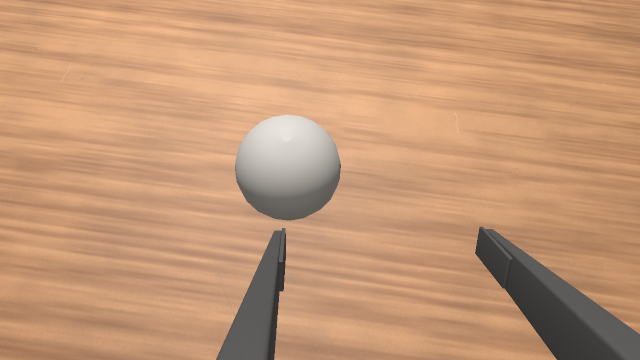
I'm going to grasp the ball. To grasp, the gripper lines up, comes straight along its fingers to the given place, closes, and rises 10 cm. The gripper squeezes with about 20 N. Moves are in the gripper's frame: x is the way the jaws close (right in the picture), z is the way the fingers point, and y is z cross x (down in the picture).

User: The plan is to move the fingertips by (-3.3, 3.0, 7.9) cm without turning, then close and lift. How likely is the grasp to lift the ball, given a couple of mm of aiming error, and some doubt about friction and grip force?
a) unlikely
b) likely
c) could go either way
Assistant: a
